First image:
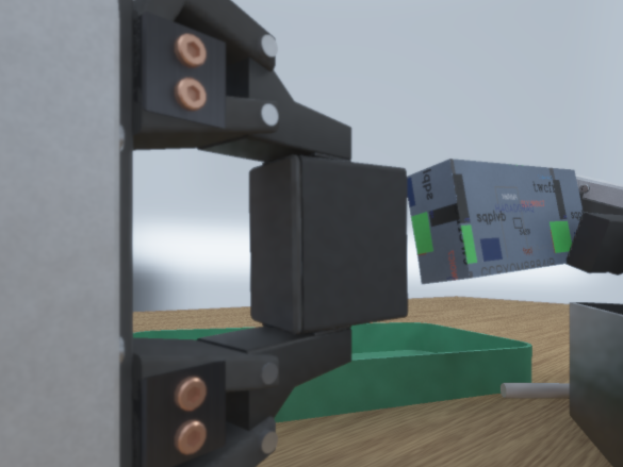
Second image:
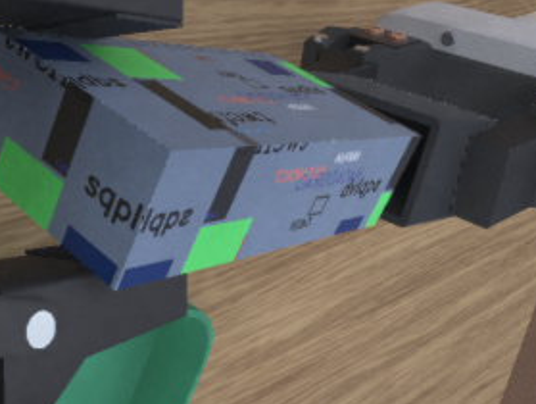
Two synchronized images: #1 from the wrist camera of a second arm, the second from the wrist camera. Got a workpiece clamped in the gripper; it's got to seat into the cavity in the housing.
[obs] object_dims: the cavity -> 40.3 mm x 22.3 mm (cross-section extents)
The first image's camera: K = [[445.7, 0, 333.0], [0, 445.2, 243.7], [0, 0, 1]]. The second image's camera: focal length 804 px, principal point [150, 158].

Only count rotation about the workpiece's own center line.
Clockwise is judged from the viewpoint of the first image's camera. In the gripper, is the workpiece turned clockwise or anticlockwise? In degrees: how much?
Anticlockwise, 29°
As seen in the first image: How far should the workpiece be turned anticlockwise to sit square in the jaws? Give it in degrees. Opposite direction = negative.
-29
